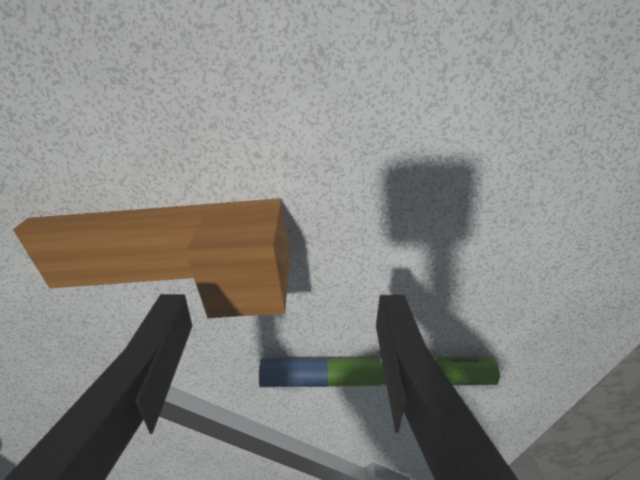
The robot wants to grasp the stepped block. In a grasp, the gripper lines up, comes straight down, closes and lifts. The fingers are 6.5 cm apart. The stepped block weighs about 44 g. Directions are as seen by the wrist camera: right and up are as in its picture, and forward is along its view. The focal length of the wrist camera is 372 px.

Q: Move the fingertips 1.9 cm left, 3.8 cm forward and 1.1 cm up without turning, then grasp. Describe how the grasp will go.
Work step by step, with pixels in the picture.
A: Open fingertips: [175, 270] and [321, 271]
Their height above the table: 1.9 cm
Way in: clear.
The fingers overlap it by 2.0 cm from their tips.
Width at the pads: 3.3 cm
Once gripped, the pads press on it head-on.
Weight: about 44 g
Center of mass: [194, 252], 2.8 cm horizontally from the middle of where it's gripped
The pads can hold that.
Answer: It's held firmly, and lifts cleanly.

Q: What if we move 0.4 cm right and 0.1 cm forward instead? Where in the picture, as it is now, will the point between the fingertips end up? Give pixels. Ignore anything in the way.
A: [296, 309]

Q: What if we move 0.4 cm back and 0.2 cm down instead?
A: [282, 317]

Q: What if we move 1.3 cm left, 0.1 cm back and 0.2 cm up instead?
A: [246, 306]

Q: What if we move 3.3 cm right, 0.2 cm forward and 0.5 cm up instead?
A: [376, 294]

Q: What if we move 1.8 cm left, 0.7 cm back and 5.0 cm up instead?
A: [226, 162]

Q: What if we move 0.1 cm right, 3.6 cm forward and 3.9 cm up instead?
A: [293, 206]
